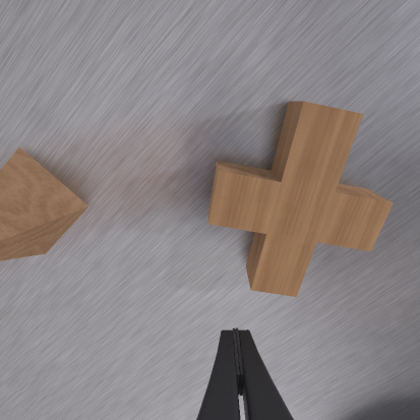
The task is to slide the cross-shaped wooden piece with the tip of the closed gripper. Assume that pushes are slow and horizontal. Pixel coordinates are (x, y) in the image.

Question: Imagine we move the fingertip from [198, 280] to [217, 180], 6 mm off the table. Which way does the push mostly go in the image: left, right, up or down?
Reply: up

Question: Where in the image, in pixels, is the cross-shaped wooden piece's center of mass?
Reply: [293, 205]

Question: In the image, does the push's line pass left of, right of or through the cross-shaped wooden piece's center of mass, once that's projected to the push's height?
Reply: Left of it

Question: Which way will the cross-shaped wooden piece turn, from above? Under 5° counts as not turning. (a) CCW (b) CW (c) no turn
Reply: b
